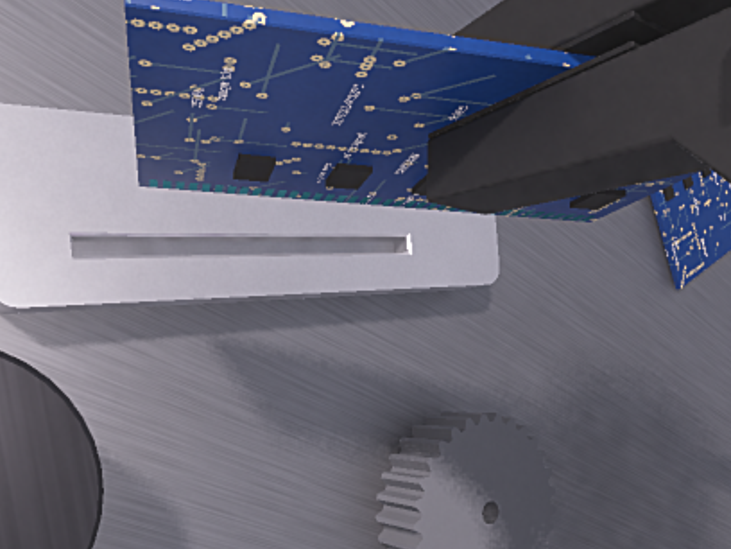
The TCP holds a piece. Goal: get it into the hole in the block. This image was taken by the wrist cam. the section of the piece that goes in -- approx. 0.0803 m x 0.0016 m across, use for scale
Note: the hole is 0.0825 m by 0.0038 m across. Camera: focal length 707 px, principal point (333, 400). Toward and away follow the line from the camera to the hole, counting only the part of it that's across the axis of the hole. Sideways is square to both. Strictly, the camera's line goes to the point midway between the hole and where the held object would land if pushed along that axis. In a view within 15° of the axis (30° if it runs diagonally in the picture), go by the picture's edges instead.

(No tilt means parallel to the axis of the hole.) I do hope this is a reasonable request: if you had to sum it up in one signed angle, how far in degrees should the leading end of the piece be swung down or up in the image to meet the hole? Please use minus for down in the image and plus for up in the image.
+10°
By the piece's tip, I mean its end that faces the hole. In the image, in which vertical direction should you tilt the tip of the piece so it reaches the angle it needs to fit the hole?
Up
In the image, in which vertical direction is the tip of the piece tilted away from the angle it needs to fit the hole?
Down
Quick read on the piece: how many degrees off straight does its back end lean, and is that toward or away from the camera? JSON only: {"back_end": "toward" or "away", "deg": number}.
{"back_end": "toward", "deg": 17}
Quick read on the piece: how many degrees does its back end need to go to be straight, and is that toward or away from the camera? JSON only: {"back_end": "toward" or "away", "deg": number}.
{"back_end": "away", "deg": 17}
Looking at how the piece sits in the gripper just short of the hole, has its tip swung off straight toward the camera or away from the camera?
Its tip has swung 17° away from the camera.
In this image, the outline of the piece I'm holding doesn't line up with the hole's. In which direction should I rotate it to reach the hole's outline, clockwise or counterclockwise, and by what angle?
Counterclockwise, 8°.
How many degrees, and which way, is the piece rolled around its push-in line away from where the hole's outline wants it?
8° clockwise.
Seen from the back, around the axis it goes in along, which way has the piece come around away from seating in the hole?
Clockwise
